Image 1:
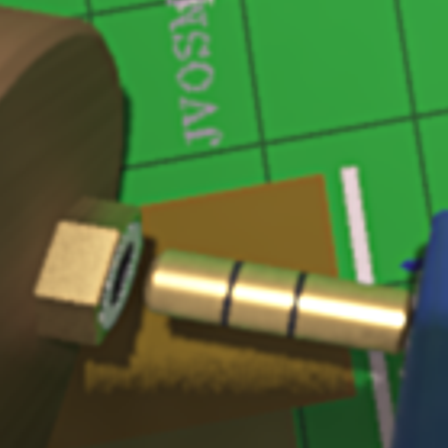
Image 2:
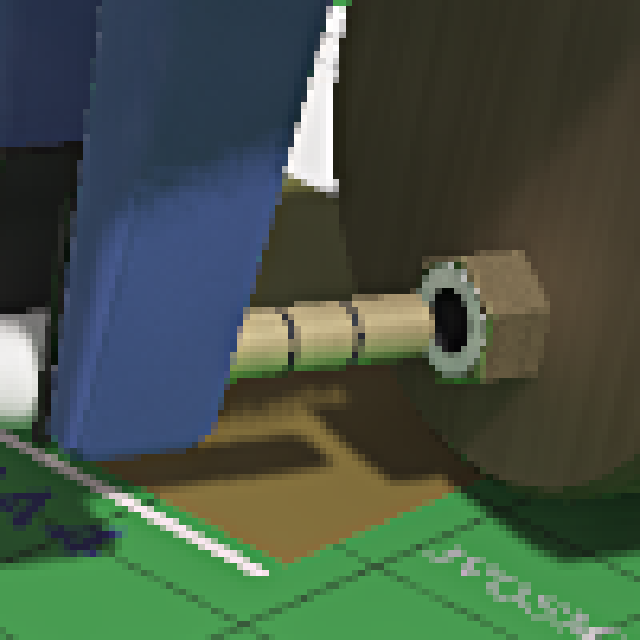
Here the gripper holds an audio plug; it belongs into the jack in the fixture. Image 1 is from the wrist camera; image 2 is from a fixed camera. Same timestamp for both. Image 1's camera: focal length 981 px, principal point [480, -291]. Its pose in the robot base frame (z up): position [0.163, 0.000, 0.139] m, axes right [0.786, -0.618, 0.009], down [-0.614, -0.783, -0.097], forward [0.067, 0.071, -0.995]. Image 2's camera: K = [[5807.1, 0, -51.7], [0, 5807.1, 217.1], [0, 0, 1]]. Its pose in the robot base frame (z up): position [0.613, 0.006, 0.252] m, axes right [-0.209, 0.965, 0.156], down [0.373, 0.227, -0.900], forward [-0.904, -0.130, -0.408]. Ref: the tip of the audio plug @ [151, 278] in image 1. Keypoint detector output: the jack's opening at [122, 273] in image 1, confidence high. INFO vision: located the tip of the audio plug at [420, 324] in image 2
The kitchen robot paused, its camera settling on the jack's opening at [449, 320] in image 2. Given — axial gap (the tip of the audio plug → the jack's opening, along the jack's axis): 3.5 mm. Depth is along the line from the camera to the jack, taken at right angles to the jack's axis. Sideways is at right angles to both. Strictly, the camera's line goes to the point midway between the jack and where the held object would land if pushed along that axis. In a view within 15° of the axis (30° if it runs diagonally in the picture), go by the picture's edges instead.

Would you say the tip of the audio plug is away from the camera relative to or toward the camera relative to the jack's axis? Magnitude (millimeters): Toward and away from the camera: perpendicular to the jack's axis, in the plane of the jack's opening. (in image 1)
0.0 mm

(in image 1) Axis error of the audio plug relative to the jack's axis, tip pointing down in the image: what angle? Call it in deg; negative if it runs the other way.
0
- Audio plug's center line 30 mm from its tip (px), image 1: [409, 323]
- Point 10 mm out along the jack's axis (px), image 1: [207, 288]
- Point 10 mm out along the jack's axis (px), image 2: [365, 330]
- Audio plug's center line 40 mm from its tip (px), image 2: [71, 364]
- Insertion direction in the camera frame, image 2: [0.85, -0.08, 0.51]
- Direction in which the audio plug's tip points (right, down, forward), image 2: [0.85, -0.08, 0.51]
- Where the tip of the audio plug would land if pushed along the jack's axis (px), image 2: [449, 321]
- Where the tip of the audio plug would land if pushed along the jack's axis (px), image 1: [122, 273]
